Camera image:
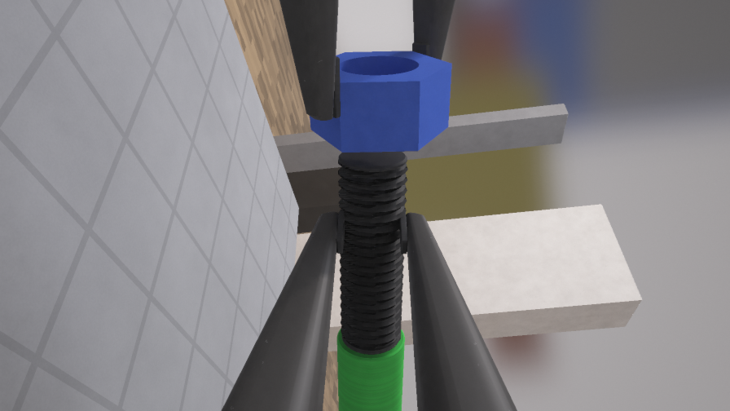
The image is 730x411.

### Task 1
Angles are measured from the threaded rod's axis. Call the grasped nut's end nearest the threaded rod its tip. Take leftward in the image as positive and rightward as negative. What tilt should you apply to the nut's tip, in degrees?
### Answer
2°

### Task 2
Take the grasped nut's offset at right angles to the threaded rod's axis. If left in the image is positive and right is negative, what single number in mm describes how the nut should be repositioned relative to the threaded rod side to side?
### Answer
+2 mm

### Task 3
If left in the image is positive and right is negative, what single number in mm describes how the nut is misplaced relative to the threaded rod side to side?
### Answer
-2 mm

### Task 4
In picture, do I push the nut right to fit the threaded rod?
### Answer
No

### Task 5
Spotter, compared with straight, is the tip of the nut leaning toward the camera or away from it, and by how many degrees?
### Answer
Away from the camera, 5°
